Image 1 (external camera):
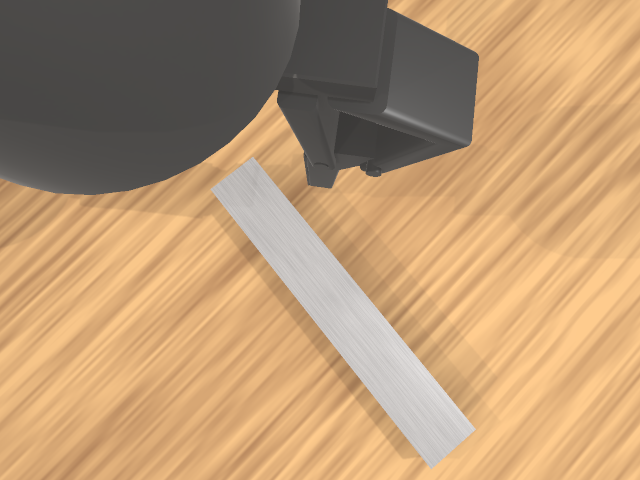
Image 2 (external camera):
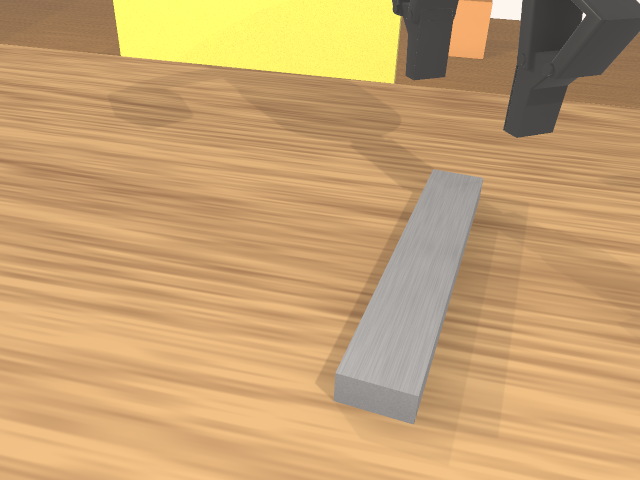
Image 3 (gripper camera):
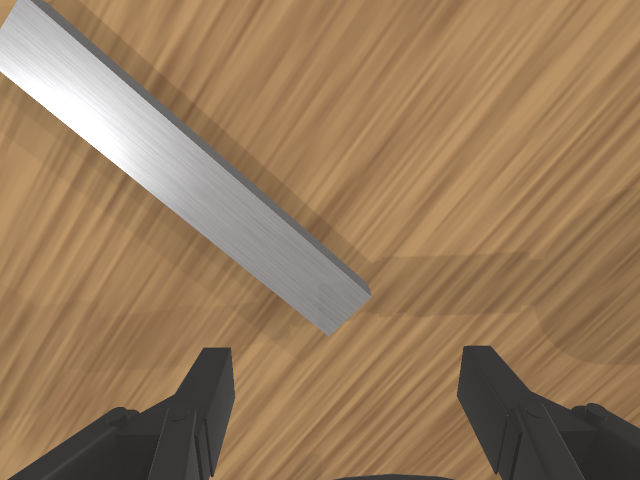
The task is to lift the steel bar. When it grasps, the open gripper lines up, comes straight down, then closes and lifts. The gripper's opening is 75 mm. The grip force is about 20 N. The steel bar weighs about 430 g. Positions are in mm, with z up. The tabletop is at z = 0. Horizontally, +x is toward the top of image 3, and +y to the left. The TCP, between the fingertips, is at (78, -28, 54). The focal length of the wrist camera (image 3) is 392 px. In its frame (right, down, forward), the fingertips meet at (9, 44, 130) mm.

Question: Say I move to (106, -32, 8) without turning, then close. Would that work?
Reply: No

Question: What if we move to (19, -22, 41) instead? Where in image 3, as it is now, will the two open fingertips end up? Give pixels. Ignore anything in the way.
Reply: (233, 472) and (415, 470)
